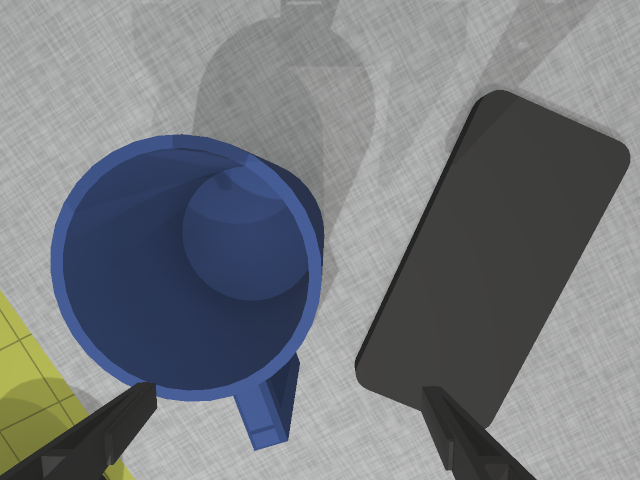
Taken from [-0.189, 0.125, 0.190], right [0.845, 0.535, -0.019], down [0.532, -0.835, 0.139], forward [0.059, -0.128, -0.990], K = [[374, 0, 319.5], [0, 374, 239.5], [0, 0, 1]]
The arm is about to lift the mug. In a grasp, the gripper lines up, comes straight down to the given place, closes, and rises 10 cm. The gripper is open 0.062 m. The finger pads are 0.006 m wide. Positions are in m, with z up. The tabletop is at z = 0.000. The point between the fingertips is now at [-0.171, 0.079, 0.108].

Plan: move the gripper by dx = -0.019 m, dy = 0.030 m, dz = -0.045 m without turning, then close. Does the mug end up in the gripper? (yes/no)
yes

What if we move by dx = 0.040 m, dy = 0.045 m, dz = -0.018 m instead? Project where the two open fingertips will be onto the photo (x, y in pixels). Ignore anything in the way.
[390, 305] and [620, 307]

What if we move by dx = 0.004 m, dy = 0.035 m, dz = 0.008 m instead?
[236, 292] and [545, 294]

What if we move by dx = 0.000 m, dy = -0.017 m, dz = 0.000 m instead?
[124, 449] and [381, 453]

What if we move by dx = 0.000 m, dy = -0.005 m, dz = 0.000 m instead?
[146, 413] and [407, 416]
